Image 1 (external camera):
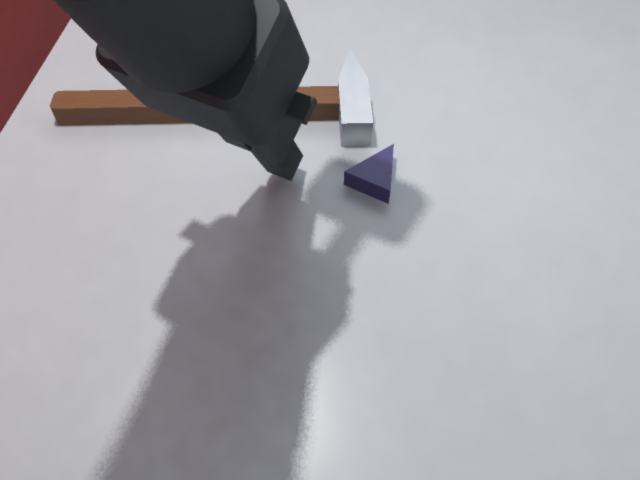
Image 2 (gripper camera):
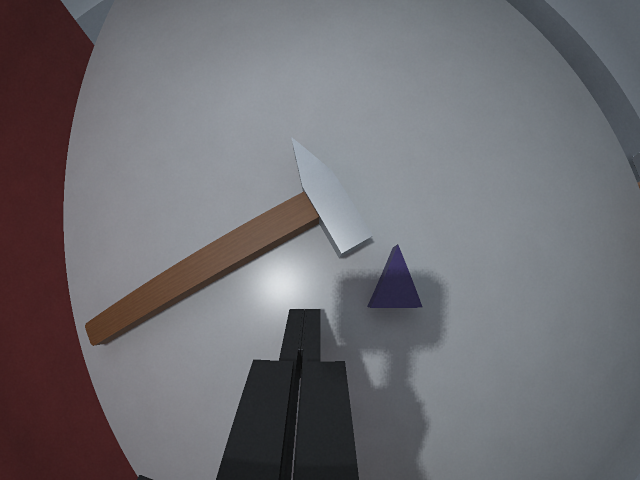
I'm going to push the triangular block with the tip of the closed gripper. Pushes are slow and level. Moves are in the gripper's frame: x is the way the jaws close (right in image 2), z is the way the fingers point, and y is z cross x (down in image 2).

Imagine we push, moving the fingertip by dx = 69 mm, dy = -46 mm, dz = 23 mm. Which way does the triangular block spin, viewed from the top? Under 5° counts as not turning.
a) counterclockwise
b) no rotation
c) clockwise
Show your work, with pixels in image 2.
The push goes from [305, 322] to [404, 245].
In image 2, it goes mostly right.
The center of mass is at [395, 286].
The push's line passes above the center of mass.
Pushing right, above the center of mass, turns it clockwise.
Answer: c
